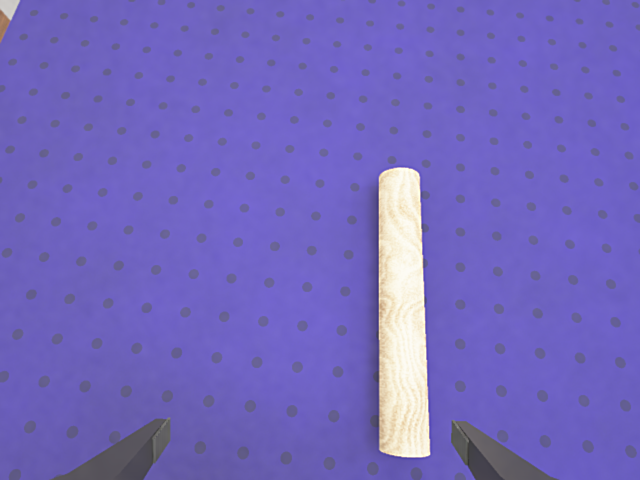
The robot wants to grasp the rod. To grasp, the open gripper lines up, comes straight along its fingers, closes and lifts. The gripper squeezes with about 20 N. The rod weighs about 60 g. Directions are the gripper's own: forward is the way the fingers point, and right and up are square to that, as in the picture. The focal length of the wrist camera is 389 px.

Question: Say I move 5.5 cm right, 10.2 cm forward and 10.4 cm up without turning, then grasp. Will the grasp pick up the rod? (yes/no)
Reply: no

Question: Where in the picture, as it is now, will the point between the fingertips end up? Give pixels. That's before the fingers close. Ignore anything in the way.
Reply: (402, 180)

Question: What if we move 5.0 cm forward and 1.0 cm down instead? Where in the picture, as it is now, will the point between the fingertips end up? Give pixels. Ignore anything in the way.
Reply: (312, 396)

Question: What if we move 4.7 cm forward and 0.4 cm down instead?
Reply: (312, 387)

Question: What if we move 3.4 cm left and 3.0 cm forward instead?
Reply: (235, 394)

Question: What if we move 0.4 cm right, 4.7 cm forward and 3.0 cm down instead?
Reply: (319, 439)

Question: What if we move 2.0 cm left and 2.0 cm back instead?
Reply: (247, 463)

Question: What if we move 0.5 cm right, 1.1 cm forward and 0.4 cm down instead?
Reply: (325, 425)

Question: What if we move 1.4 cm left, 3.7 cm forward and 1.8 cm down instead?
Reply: (282, 425)
